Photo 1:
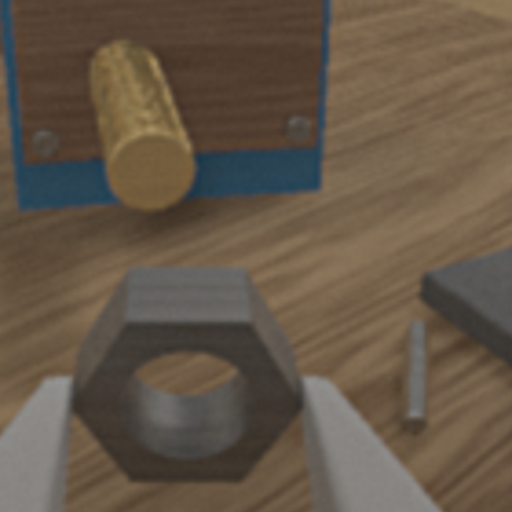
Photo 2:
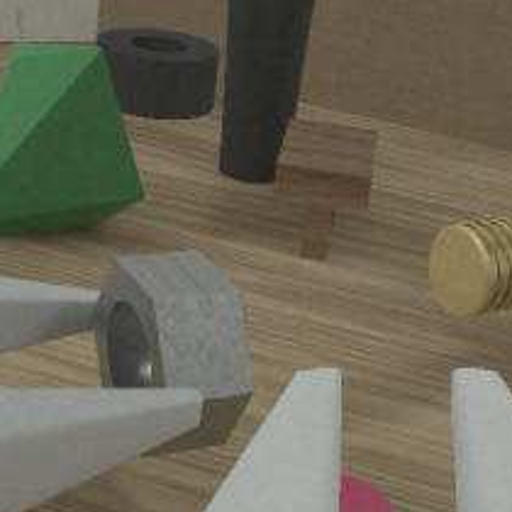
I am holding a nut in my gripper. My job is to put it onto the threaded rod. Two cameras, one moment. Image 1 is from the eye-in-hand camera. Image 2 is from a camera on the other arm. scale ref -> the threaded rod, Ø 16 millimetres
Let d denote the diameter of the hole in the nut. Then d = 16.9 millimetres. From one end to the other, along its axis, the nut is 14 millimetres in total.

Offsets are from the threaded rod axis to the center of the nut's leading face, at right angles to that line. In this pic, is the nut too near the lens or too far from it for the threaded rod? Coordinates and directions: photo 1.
Too far
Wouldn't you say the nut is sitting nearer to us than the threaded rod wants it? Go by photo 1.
No
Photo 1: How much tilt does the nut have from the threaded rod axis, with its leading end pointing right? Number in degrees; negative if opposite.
7.2
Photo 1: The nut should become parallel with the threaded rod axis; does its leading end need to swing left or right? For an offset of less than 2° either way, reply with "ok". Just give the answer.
left
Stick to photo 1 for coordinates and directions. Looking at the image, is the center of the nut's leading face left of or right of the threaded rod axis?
left
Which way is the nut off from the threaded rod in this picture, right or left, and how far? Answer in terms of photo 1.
Left, 1.8 mm
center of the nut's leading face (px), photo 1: (186, 346)
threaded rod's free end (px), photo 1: (151, 171)
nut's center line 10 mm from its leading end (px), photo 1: (187, 390)
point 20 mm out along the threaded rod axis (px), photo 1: (165, 220)
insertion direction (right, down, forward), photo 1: [-0.12, -0.60, 0.79]
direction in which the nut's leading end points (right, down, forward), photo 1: [0.00, -0.62, 0.79]
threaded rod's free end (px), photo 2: (456, 271)
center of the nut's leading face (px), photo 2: (212, 347)
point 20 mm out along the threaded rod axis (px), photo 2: (361, 287)
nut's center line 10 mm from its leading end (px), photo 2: (151, 355)
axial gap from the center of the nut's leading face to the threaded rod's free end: 46.8 mm
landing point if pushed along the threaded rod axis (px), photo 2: (448, 304)
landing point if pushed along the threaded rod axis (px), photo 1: (149, 203)
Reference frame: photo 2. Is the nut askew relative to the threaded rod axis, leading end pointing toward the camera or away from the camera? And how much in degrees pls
toward, 6.7°
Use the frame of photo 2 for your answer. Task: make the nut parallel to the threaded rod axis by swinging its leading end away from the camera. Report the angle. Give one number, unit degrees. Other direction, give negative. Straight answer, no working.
6.7
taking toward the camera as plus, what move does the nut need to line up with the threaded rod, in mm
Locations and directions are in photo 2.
+3.4 mm
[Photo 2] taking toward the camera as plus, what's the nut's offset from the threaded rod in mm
-3.4 mm
